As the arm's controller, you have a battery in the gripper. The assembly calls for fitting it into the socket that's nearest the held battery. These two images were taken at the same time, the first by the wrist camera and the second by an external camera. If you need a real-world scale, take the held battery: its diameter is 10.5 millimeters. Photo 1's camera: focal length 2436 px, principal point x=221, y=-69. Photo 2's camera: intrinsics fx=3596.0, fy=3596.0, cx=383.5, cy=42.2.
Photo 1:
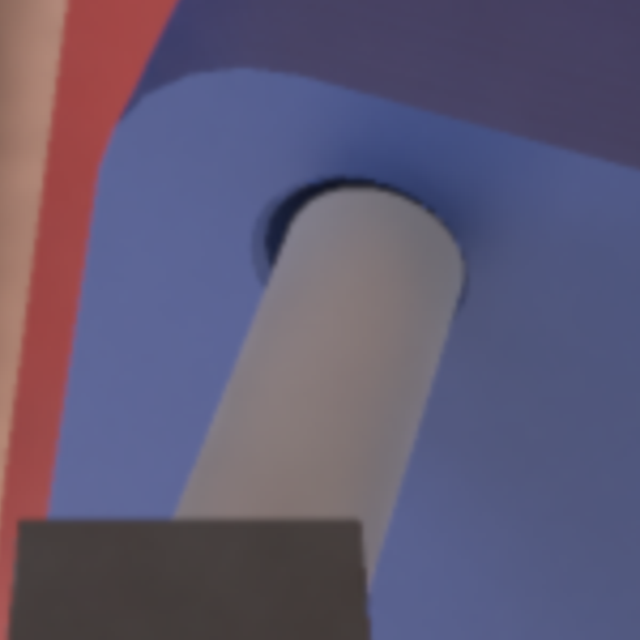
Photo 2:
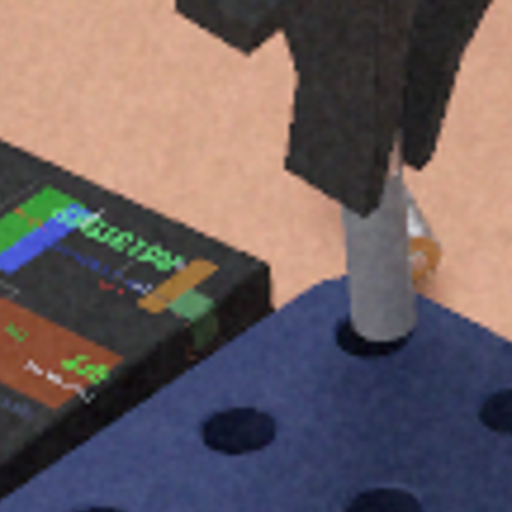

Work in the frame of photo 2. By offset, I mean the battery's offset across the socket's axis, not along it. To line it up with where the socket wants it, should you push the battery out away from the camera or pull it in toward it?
Pull in
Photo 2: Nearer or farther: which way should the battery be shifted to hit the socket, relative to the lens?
Nearer
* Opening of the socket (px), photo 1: x=358, y=264
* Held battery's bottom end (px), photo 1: x=376, y=255
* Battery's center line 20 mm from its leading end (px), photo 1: x=289, y=501
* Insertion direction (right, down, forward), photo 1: [0.25, -0.53, 0.81]
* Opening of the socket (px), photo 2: x=372, y=332
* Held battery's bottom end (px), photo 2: x=384, y=323
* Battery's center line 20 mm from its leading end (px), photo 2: x=375, y=223
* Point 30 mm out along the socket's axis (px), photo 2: x=362, y=182
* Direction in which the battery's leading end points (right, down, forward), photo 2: [0.08, 0.84, 0.54]
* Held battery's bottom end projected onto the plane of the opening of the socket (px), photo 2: x=385, y=328
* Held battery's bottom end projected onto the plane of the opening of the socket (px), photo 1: x=380, y=243
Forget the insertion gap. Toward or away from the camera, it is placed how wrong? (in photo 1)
Too much toward the camera
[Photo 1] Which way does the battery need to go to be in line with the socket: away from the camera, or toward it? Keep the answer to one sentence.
It needs to go away from the camera.
